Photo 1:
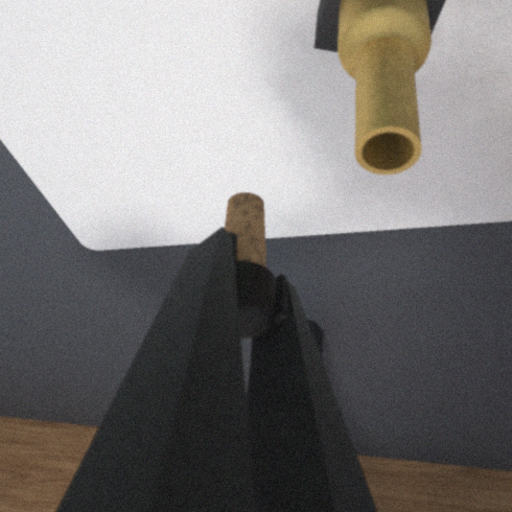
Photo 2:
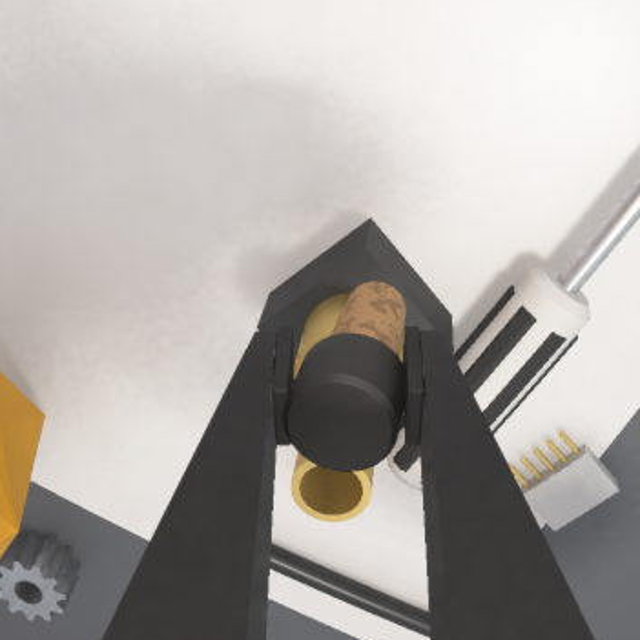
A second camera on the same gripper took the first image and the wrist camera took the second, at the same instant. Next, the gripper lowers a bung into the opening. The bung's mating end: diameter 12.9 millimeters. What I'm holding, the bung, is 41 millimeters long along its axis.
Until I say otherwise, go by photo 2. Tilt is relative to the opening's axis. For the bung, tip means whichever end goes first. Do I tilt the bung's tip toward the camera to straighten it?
No.

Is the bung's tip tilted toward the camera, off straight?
Yes.

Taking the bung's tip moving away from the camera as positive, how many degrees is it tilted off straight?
-3°

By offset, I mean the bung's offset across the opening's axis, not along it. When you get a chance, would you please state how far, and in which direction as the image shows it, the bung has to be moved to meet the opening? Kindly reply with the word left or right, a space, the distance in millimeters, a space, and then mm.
left 4 mm

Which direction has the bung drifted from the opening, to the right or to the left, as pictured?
It has drifted to the right.

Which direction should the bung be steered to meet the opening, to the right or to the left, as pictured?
It should be steered to the left.

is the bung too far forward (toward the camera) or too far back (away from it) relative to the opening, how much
too far forward, 45 mm

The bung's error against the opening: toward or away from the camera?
Toward

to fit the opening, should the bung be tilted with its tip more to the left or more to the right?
left

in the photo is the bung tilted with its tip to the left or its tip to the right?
right

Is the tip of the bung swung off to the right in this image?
Yes.
